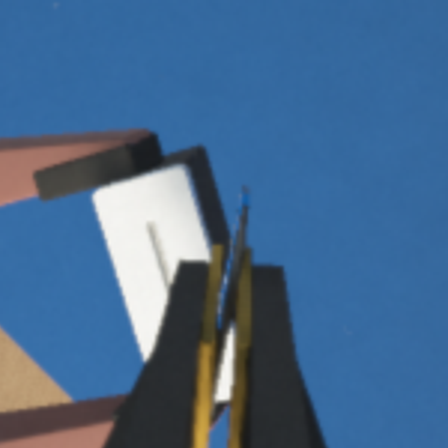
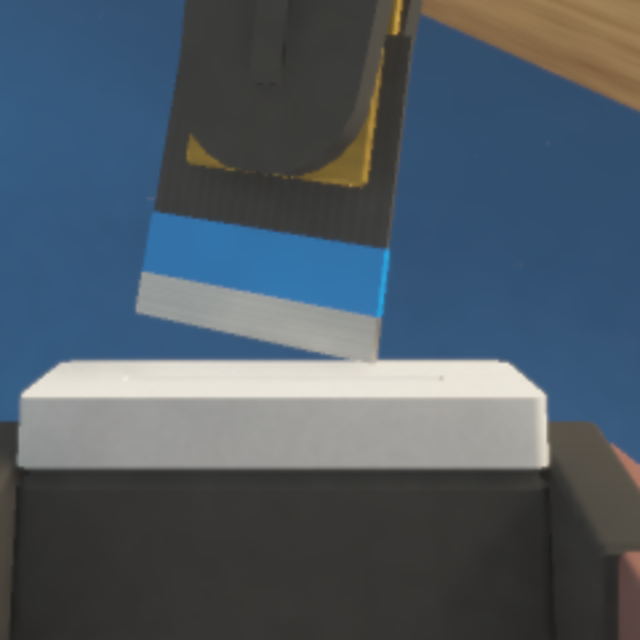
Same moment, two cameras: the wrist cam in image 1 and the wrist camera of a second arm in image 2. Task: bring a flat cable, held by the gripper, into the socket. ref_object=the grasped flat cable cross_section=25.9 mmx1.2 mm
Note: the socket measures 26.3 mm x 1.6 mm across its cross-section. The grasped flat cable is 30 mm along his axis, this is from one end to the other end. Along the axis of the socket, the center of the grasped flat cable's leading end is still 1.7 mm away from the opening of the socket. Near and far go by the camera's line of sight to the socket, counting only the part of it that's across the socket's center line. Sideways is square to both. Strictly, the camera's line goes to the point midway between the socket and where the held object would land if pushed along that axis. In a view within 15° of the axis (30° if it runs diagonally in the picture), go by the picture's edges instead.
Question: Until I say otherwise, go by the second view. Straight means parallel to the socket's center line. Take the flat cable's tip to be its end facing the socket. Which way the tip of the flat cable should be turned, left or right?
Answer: It should be turned to the right.
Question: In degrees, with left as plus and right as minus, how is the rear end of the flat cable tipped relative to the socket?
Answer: -8.2°
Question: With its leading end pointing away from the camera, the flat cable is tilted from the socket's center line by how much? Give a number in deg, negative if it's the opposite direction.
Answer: -1.0
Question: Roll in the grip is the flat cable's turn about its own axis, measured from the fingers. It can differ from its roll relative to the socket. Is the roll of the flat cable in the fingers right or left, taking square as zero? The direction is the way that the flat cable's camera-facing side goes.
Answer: left
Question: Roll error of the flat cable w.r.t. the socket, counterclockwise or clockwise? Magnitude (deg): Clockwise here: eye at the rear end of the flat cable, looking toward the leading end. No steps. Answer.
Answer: clockwise, 26.6°
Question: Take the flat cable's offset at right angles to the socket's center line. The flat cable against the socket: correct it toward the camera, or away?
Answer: toward the camera
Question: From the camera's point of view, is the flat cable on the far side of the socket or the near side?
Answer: The far side
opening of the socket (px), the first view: [172, 294]
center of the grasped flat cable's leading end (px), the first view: [231, 260]
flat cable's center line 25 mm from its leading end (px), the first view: [227, 322]
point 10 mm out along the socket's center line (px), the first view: [163, 310]
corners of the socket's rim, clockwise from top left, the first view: [145, 222], [154, 219], [198, 364], [189, 367]
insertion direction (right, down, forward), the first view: [0.16, -0.29, 0.94]
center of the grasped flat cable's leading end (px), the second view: [249, 336]
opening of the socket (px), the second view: [283, 378]
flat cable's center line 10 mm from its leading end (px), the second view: [264, 229]
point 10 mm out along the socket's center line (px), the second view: [284, 255]
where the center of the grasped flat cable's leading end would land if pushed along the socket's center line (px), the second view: [248, 355]
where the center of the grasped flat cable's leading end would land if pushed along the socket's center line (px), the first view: [232, 258]
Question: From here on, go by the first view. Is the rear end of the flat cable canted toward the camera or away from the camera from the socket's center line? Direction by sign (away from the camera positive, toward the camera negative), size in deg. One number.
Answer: +5.4
